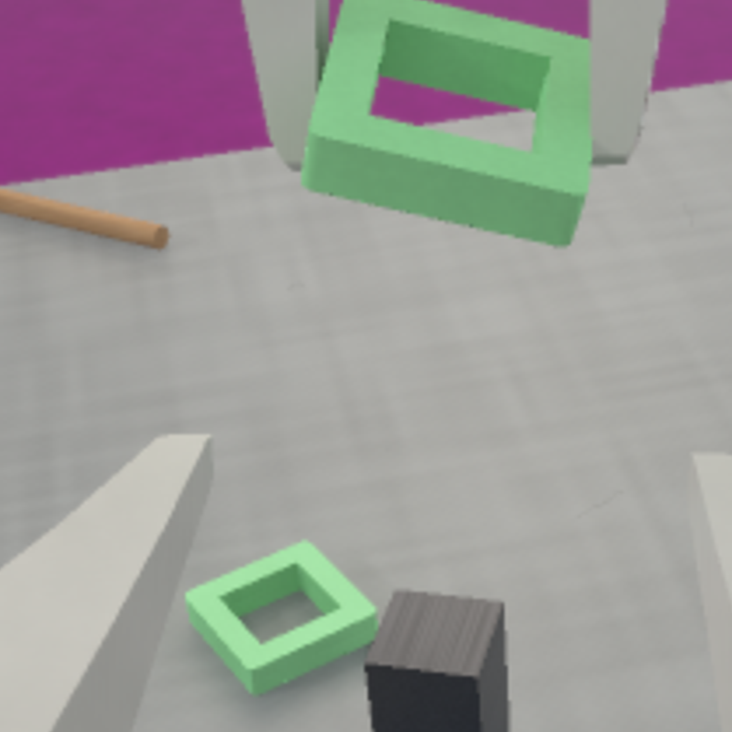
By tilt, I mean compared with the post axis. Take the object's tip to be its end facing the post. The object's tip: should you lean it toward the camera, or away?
toward
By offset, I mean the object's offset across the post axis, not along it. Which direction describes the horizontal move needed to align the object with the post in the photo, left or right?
Left
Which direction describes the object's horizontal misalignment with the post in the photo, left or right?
Right
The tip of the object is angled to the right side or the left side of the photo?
It is angled to the left side.
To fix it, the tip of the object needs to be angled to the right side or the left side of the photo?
It needs to be angled to the right side.
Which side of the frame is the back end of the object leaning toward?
Right
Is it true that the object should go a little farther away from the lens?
No
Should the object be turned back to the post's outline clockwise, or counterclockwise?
clockwise
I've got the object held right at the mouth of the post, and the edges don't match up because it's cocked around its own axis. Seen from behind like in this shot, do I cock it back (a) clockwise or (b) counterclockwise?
a
